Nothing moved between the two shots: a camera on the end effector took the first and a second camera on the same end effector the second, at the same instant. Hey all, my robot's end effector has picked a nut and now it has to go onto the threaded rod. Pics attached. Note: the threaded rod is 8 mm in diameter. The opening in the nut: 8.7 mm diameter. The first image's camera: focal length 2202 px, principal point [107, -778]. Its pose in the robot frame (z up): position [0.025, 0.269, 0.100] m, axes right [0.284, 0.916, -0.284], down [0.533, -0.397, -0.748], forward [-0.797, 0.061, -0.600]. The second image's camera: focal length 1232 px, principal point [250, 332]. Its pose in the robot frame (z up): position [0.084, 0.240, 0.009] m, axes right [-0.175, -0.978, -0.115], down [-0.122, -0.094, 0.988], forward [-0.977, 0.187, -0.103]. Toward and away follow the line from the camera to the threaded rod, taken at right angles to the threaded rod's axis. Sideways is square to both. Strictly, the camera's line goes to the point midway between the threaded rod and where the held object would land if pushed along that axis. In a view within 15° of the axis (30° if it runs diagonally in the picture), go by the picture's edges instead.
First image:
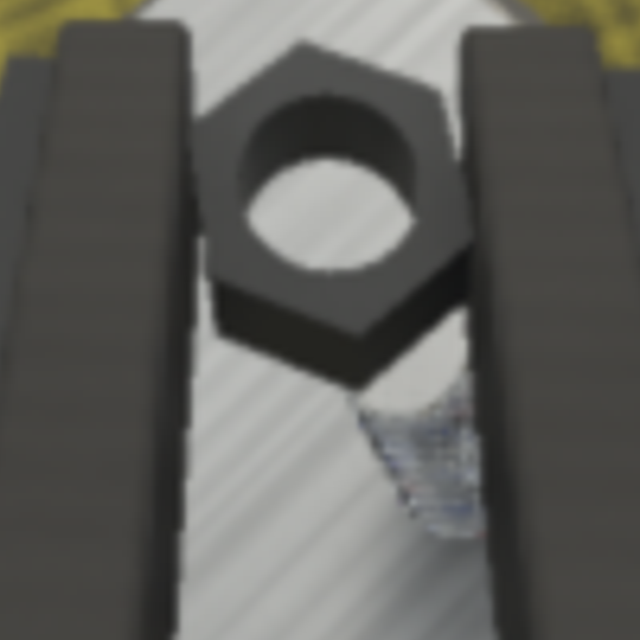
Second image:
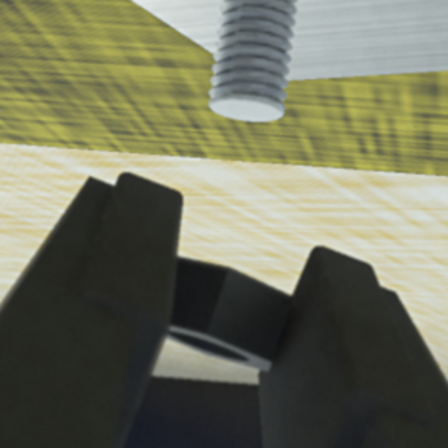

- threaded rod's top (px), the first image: [399, 345]
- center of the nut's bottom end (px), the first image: [329, 245]
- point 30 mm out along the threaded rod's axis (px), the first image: [271, 69]
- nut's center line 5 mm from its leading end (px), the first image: [328, 197]
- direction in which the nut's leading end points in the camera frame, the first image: [0.07, 0.76, 0.64]
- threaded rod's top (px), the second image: [246, 110]
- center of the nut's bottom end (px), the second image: [229, 280]
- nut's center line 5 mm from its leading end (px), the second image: [213, 328]
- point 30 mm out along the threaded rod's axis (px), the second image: [211, 405]
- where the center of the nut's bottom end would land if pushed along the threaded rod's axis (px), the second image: [250, 103]
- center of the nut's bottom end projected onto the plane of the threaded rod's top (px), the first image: [401, 396]

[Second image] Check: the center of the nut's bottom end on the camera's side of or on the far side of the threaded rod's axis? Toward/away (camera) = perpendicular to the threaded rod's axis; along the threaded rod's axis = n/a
camera's side

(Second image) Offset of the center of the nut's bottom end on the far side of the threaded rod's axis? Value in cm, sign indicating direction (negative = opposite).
-0.3

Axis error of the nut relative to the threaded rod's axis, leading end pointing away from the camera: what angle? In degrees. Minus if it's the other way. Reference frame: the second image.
2

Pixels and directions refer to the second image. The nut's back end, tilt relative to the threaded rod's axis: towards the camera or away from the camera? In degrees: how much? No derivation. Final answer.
2° towards

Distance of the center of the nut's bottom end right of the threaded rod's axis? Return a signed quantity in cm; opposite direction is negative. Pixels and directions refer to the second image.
0.0

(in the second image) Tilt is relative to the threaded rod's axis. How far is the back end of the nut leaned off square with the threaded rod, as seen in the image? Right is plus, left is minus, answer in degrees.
-12°
